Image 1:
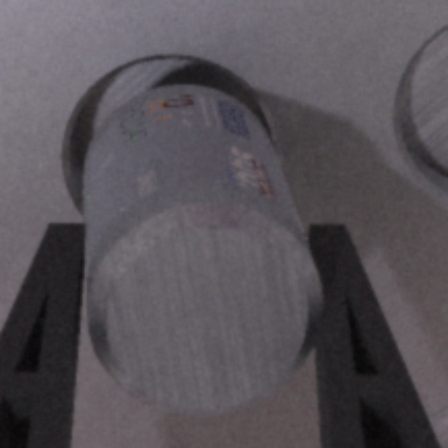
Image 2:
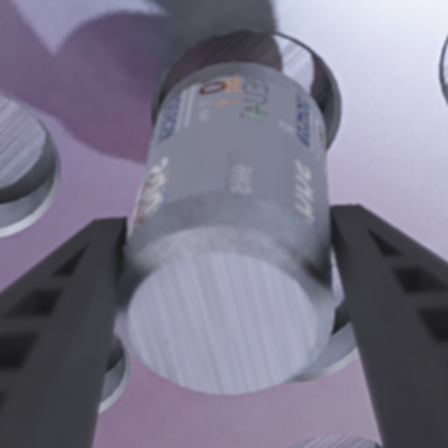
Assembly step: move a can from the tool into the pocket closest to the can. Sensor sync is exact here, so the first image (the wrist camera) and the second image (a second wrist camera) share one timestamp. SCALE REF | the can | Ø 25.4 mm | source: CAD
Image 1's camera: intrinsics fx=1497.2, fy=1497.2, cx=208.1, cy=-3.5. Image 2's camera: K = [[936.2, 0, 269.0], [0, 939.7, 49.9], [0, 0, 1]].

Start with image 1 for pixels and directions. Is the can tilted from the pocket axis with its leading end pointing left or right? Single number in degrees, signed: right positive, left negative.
-5

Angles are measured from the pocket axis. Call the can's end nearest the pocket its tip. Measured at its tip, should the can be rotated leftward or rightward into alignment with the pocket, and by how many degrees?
Rightward, 5°

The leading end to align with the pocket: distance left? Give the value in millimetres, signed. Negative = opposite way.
1.1

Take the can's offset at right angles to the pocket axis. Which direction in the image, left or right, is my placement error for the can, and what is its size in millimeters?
Right, 1.1 mm

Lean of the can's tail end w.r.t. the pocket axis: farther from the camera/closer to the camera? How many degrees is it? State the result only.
0°

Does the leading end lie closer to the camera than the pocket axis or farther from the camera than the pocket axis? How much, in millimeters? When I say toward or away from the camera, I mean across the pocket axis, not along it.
closer, 0.1 mm

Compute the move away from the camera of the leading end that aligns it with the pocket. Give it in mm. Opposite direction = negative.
0.1
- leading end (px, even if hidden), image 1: (179, 170)
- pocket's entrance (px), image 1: (171, 159)
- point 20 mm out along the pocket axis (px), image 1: (168, 221)
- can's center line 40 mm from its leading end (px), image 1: (207, 318)
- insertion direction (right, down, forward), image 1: [0.00, -0.28, 0.96]
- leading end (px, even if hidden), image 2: (240, 129)
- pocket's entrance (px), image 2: (247, 114)
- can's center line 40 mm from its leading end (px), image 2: (222, 322)
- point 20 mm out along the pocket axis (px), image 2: (253, 193)
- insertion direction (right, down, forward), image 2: [-0.06, -0.48, 0.88]
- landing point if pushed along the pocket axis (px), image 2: (239, 115)
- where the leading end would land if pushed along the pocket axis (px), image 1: (180, 158)

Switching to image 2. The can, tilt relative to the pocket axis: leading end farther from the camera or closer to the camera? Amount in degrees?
farther, 1°
